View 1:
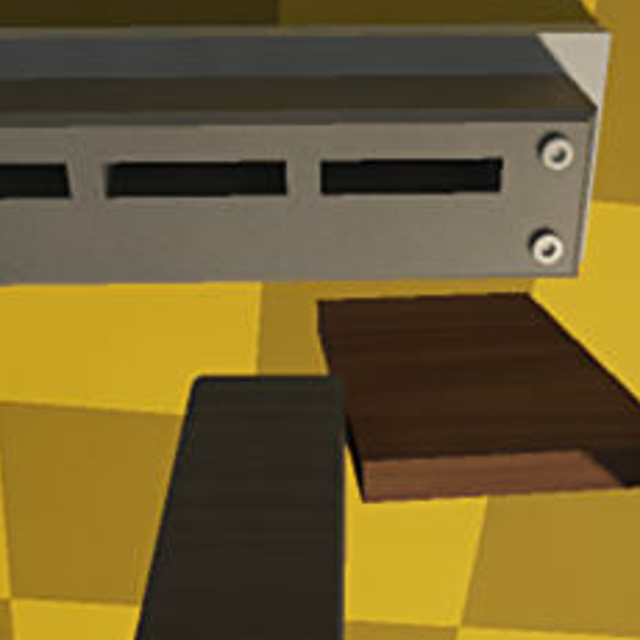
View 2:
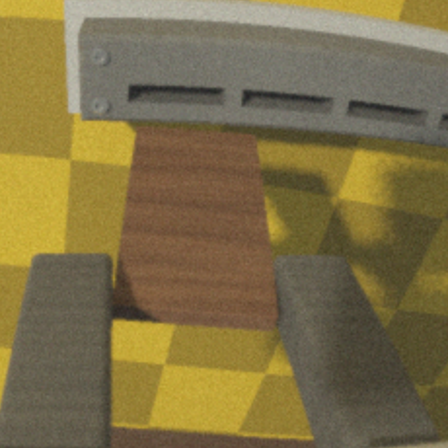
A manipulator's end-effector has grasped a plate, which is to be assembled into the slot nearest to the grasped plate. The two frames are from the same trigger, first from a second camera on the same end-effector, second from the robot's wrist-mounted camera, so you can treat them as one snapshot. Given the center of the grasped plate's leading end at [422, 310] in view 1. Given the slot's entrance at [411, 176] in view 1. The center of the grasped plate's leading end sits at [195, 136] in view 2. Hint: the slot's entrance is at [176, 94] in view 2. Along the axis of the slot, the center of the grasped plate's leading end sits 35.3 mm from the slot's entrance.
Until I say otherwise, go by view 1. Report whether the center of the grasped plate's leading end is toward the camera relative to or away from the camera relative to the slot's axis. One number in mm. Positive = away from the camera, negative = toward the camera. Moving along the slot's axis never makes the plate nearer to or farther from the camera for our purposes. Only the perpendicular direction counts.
+3.5
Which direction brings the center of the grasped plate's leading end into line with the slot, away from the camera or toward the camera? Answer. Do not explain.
toward
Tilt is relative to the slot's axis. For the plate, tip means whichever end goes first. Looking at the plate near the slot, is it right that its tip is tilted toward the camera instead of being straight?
No
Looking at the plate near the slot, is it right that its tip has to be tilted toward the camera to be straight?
Yes
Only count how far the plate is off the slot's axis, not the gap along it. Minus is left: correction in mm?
2.4 mm
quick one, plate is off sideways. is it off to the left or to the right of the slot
to the left
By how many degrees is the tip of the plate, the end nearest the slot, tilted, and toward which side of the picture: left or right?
6° to the left
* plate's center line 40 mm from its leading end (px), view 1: [505, 443]
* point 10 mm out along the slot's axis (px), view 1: [417, 200]
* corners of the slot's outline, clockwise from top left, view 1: [320, 159], [503, 157], [501, 193], [320, 195]
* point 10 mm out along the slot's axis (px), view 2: [179, 108]
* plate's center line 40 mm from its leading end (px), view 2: [194, 287]
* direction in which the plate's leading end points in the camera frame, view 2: [0.10, -0.78, 0.61]
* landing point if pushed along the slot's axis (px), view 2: [183, 80]
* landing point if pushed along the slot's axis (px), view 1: [400, 205]
